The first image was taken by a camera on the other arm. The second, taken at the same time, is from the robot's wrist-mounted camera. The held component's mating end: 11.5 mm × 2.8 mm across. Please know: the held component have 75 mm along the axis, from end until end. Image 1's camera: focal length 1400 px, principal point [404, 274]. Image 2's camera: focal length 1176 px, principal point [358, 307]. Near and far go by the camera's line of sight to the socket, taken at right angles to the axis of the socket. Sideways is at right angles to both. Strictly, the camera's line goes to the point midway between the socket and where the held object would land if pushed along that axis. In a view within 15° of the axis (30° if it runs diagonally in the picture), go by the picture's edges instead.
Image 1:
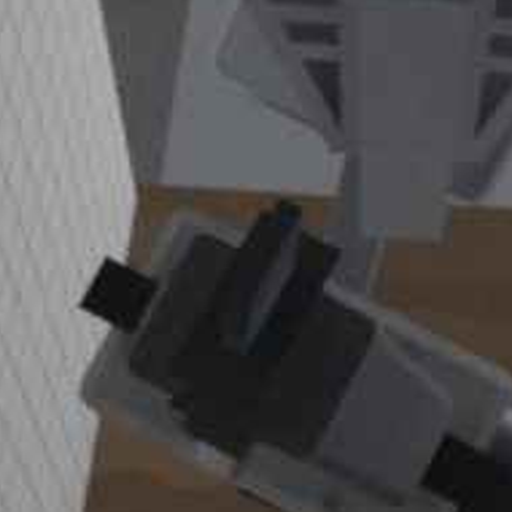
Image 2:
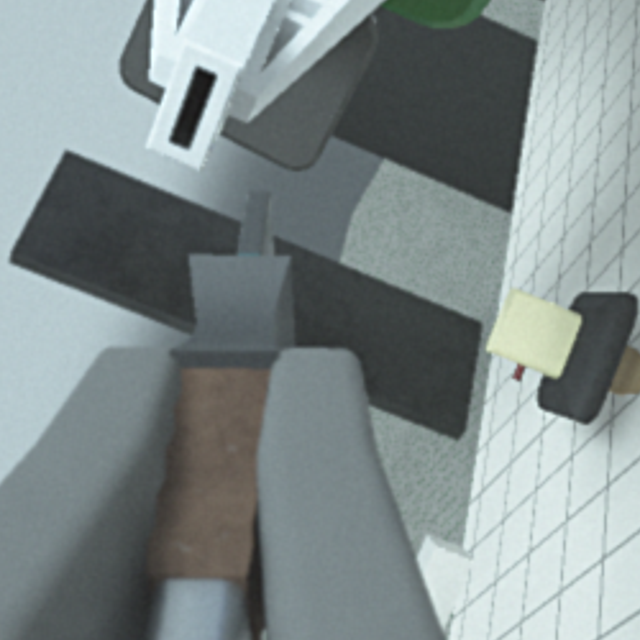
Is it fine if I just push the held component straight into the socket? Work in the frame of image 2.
No. Swing the held component's back end 7° left, pivoting on its tip. Twist it 23° clockwise, as seen from its back end. Move the held component 13.1 mm left and 6.6 mm towards the camera. Then slide it straight in.
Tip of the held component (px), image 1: [266, 247]
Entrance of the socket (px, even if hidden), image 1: [405, 160]
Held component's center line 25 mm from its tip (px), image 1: [254, 326]
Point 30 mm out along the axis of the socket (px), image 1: [398, 270]
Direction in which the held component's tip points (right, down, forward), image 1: [0.15, -0.34, -0.93]
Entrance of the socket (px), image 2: [192, 109]
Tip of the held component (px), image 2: [261, 228]
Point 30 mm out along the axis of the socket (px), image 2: [120, 250]
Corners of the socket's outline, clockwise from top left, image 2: [195, 64], [219, 74], [189, 151], [167, 142]
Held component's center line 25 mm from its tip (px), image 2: [241, 372]
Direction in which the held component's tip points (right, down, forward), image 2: [0.02, -0.65, 0.76]
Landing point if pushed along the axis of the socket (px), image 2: [273, 193]
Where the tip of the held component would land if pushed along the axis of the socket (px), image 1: [260, 217]
